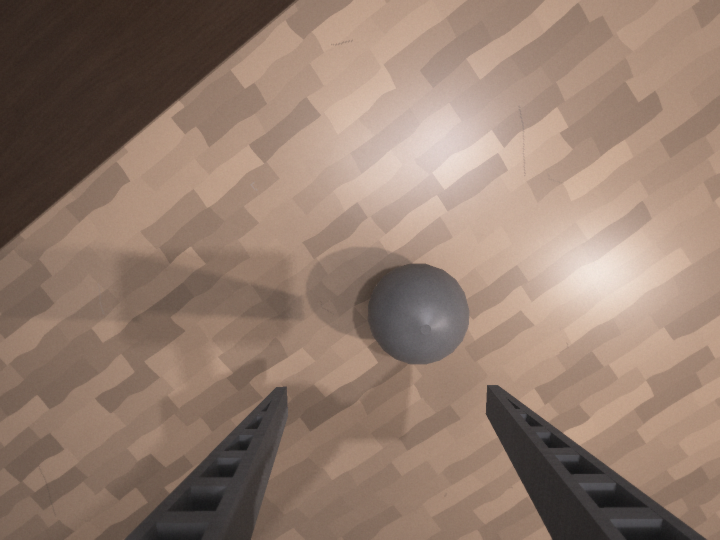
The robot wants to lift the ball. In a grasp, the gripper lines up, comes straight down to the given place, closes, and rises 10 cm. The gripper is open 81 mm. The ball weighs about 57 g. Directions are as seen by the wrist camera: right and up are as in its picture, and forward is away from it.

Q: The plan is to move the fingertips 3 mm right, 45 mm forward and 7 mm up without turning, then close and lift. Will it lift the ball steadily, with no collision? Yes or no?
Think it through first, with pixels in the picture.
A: Open fingertips: [309, 358] and [463, 356]
Their height above the table: 48 mm
Way in: clear.
The fingers overlap it by 6 mm from their tips.
They meet a corner or a slope.
That's too steep for friction to hold.
Answer: No

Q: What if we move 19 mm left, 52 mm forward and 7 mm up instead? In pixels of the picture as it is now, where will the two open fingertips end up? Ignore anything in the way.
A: [270, 356] and [420, 354]

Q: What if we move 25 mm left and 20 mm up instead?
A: [225, 353] and [424, 351]

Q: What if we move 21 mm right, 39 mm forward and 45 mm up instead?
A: [343, 287] and [502, 285]

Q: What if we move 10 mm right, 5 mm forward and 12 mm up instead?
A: [313, 368] and [506, 366]

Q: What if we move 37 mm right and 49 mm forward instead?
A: [374, 370] and [525, 368]

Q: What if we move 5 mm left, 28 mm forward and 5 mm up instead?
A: [288, 370] and [456, 369]

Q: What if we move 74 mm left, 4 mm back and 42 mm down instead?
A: [98, 510] and [302, 508]
